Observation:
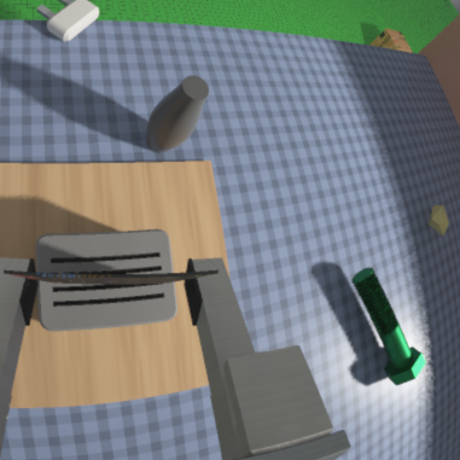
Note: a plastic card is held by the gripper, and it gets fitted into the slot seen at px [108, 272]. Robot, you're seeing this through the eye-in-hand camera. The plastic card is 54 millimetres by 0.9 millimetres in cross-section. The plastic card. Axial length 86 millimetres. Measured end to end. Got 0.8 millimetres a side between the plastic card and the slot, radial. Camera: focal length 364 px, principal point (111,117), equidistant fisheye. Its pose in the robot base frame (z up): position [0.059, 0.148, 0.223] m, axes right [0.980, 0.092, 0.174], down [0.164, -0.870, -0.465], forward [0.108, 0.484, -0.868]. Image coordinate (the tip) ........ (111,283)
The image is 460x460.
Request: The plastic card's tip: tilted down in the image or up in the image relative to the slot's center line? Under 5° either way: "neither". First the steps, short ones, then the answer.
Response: Tip at (111,283)
50 mm back along its center line: (111,280)
If it were straight, that would be at (136,278)
The difference has a component of 1.8 px down in the image
At about 2.84 px/mm, that's 1.8 / 2.84 = 0.6 mm
Its tail end leans asin(0.6 / 50) = 1° that way, so its tip points up in the image
Answer: neither

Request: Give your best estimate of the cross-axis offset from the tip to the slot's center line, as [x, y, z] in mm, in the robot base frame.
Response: [-0.7, 5.8, 0.0]

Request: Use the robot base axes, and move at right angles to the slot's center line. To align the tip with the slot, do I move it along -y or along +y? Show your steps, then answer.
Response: Move right ≈ -0.2 mm, along [1.00, 0.09, 0.00]
Move down in the image ≈ -5.8 mm, along [0.09, -1.00, 0.00]
y: -0.2 × 0.09 + -5.8 × -1.0 = 5.8 mm
Answer: +y

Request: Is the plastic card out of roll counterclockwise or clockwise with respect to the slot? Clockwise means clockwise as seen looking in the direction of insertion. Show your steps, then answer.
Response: Across its tip, its midline runs from (57,282) to (165,282)
Matched to the slot, that would run from (57,286) to (164,278)
So it's rolled about 5° clockwise
Answer: Clockwise

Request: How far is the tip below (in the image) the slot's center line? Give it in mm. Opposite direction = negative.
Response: 5.8

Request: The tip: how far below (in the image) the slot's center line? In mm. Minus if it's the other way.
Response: 5.8

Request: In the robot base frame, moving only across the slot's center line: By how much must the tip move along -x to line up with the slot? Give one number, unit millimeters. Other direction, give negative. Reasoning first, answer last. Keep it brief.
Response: Move right ≈ -0.2 mm, along [1.00, 0.09, 0.00]
Move down in the image ≈ -5.8 mm, along [0.09, -1.00, 0.00]
x: -0.2 × 1.0 + -5.8 × 0.09 = -0.7 mm
Answer: 0.7

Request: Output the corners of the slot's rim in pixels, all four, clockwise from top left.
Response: (51,272), (161,265), (161,270), (51,277)

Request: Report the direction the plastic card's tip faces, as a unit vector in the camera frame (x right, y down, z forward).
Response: [0.00, 0.46, 0.89]

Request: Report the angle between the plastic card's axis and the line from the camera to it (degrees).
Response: 1

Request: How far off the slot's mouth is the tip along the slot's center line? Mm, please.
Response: Hard to tell from nearly end-on: probably 0 to 13 mm. A look from the side would settle it.

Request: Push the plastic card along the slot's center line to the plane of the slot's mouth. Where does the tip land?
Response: (108,283)

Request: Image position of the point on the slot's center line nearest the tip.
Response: (110,271)
